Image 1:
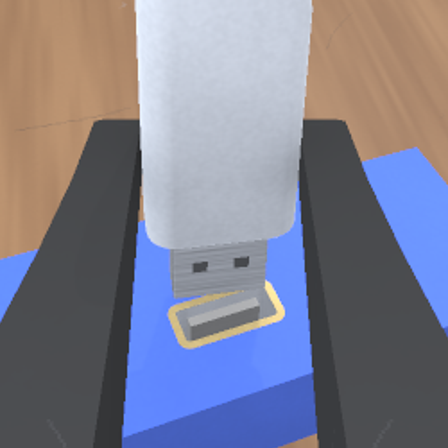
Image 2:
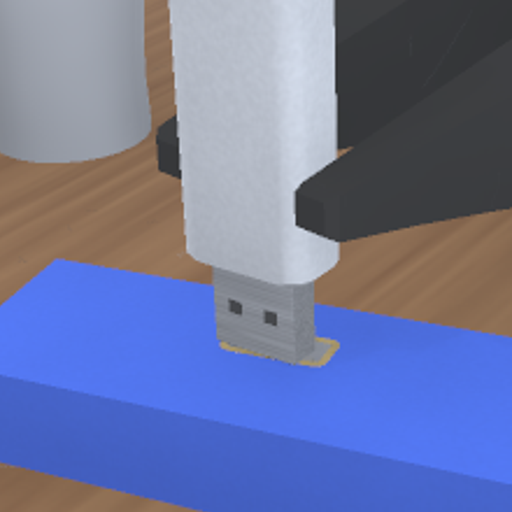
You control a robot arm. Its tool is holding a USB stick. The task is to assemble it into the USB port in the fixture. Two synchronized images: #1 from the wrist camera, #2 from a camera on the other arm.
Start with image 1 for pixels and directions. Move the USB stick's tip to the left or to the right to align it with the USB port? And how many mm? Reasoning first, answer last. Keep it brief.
Tip at (217, 280), USB port at (226, 313)
Gap along the axis ≈ 1.9 mm
Pushed straight in, it lands at (216, 290)
Its miss has a component of 10.2 px to the left
Scale that way ≈ 7.66 px/mm
Offset = 10.2 / 7.66 = 1.3 mm
Final answer: 1.3 mm right
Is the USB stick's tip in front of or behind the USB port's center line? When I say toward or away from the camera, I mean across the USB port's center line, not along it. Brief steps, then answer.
Image 1: tip at (217, 280), USB port at (226, 313)
Image 2: tip at (265, 345), USB port at (279, 345)
Let g be the gap along the axis, d the offset away from image 1's camera, and s the offset to the right in image 1
s ≈ -1.3 mm
In image 1 it looks 3.9 mm out along the axis: 0.62 g + 0.79 d + 0.01 s = 3.9
In image 2 it looks 0.0 mm out along the axis: 0.87 g - 0.34 d + 0.36 s = 0.0
Solving: g = 1.9 mm, d = 3.5 mm
Final answer: behind
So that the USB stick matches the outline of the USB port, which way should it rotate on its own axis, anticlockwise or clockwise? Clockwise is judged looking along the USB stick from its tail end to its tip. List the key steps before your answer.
Across its tip, its midline runs from (171, 286) to (262, 275)
Matched to the USB port, that would run from (173, 293) to (259, 268)
So it's rolled about 12° clockwise
Final answer: anticlockwise
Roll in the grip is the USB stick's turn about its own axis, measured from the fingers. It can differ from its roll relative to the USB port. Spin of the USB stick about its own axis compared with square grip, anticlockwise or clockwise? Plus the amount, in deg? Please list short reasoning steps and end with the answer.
Across its tip, its midline runs from (171, 286) to (262, 275)
Square in the fingers, that would run from (171, 280) to (262, 281)
So it's rolled about 9° anticlockwise
Final answer: 9° anticlockwise
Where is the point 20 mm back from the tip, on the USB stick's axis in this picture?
(219, 168)
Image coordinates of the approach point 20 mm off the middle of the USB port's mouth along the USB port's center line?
(229, 202)
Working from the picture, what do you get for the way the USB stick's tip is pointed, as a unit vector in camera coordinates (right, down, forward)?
[-0.02, 0.84, 0.54]
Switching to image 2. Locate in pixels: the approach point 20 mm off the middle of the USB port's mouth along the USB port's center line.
(273, 199)
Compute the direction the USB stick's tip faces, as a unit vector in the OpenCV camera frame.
[0.07, 0.87, 0.50]
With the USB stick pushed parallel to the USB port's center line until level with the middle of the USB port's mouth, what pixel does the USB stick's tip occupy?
(266, 359)
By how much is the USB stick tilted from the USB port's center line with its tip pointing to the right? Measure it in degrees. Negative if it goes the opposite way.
0
